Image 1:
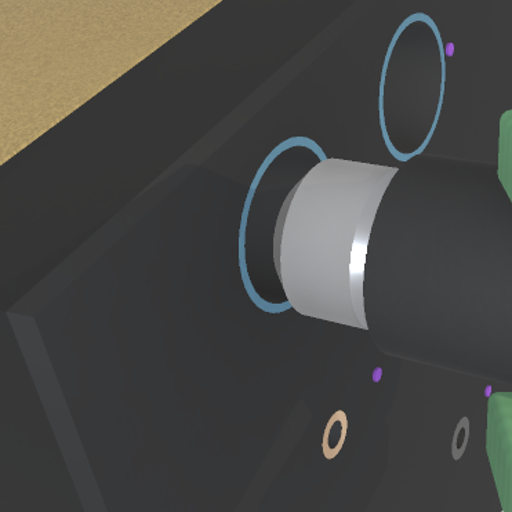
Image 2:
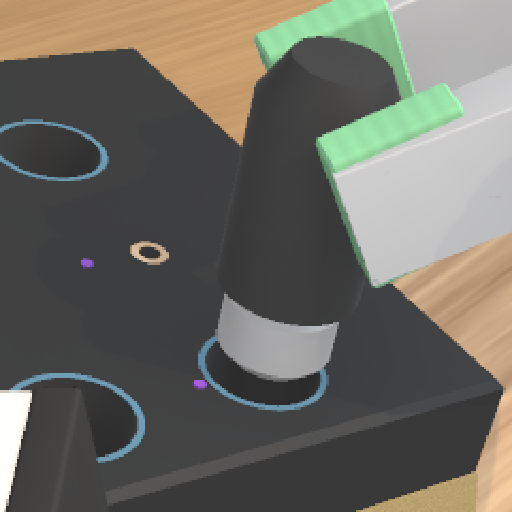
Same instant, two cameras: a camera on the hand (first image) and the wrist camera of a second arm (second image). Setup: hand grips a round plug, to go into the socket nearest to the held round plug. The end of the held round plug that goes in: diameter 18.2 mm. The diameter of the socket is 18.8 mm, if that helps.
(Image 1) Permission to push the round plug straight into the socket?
Not yet. Move the round plug 0.7 mm toward the top of the picture and 0.6 mm further from the camera. Then push it straight in.
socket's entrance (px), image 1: [289, 224]
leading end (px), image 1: [303, 233]
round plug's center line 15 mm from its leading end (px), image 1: [420, 255]
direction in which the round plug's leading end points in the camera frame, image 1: [-0.87, -0.13, 0.47]
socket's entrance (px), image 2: [263, 369]
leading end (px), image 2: [270, 356]
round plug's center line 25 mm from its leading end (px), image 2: [303, 222]
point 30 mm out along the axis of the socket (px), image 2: [302, 208]
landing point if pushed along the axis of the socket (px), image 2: [267, 367]
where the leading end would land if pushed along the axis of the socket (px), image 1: [286, 229]
